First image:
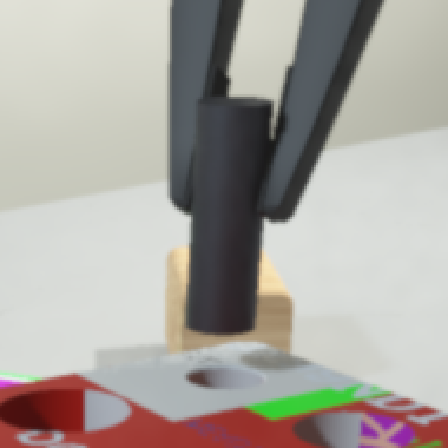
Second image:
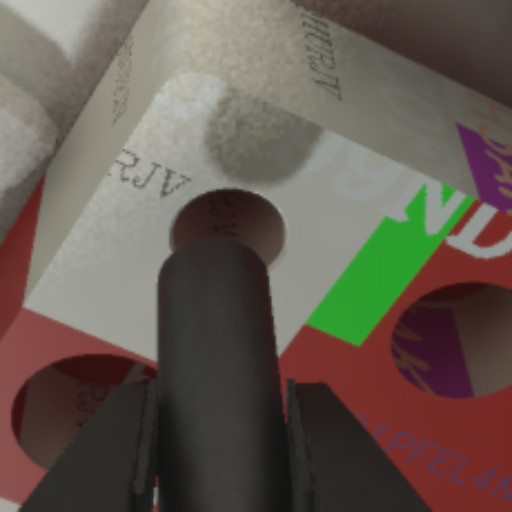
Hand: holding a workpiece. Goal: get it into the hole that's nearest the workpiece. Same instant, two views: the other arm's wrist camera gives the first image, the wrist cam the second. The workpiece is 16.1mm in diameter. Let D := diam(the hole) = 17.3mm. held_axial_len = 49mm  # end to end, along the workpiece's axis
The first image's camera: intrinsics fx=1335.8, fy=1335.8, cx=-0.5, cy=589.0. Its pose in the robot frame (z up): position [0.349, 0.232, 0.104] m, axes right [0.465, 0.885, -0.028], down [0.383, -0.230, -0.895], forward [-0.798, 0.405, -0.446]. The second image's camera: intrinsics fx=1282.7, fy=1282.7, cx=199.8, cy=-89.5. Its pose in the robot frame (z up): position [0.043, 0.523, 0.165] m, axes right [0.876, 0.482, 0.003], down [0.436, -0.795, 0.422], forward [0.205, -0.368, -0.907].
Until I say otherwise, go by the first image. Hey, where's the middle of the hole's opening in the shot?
(225, 377)

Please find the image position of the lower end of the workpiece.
(219, 325)

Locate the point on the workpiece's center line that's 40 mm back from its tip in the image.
(232, 143)

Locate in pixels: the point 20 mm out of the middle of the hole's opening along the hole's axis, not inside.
(230, 290)

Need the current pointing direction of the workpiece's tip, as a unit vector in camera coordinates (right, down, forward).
[0.01, 0.89, 0.46]

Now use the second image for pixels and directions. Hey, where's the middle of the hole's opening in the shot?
(229, 236)

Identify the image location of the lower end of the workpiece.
(213, 282)

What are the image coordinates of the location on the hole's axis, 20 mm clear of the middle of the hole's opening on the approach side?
(232, 331)

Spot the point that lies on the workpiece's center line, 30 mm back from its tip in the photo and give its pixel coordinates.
(222, 450)

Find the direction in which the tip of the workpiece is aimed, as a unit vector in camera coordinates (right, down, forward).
[-0.03, -0.43, 0.90]

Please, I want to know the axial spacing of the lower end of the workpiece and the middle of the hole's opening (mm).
11.5 mm

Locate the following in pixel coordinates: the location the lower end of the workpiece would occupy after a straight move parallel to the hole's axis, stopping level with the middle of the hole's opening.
(212, 230)

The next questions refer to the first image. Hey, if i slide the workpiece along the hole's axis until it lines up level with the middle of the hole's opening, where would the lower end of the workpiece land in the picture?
(217, 374)

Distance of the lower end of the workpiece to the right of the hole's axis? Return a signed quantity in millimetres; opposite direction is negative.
-1.9

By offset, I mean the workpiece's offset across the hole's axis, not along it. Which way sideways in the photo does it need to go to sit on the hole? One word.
right

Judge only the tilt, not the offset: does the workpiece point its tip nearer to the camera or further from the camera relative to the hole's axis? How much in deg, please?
Further, 1°

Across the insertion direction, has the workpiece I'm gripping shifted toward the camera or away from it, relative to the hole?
It has shifted away from the camera.

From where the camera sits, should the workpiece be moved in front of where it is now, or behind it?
in front

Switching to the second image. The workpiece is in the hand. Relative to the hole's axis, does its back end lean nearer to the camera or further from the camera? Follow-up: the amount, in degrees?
0°

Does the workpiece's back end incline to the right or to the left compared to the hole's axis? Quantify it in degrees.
Right, 2°
